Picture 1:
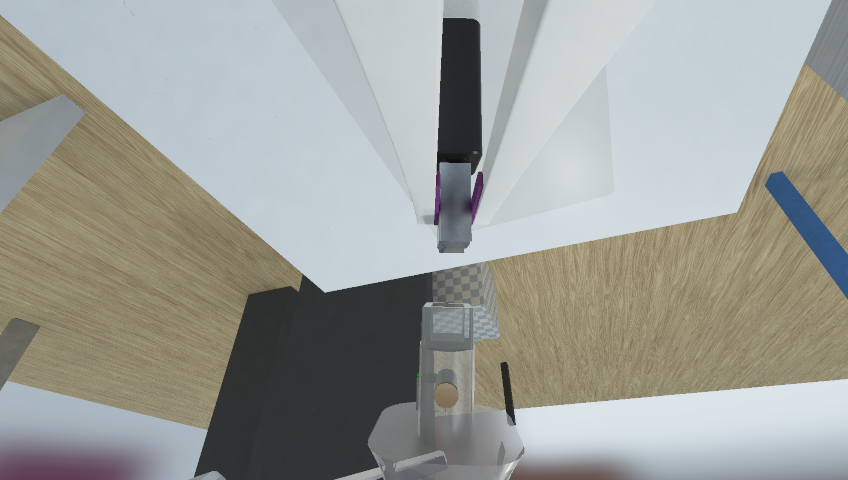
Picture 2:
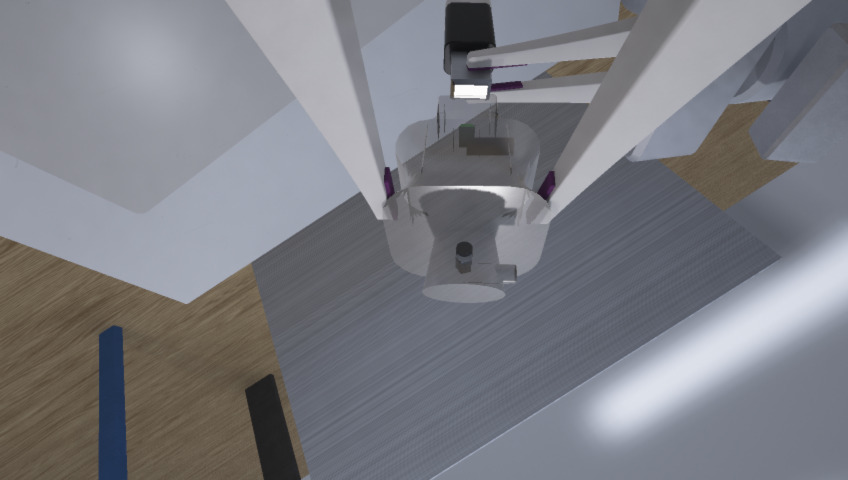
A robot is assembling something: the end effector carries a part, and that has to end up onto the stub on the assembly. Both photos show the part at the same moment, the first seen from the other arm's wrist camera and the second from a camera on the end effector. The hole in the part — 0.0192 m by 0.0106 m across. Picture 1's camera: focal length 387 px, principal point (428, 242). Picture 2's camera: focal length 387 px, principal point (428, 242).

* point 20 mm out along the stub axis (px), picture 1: (453, 311)
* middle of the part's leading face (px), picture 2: (467, 111)
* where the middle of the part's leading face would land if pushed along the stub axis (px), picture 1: (447, 251)
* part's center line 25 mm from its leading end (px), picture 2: (466, 147)
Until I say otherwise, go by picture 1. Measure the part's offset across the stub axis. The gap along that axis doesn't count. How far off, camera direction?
2.0 mm too far from the camera.
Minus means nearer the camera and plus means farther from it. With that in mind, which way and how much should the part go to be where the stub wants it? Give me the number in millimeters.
-2.0 mm
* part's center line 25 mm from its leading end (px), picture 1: (446, 381)
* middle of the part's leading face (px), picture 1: (447, 304)
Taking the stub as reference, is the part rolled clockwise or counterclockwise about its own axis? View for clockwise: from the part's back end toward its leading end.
counterclockwise
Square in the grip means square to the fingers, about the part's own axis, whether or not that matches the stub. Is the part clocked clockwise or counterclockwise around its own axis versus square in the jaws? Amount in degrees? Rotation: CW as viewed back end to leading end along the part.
counterclockwise, 4°
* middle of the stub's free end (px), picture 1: (453, 250)
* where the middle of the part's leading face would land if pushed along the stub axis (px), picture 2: (466, 88)
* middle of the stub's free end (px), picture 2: (470, 91)
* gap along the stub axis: 18.1 mm
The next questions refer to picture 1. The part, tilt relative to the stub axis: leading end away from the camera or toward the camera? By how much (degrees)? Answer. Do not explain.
toward, 2°
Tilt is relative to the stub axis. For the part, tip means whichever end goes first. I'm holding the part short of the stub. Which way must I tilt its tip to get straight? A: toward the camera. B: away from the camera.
B
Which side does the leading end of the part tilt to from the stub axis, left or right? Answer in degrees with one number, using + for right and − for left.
1
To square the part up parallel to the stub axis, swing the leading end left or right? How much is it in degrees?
left, 1°
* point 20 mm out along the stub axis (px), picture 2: (471, 117)
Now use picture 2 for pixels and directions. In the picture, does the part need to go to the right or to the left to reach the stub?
It needs to go to the right.
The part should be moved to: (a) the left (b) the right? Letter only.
b
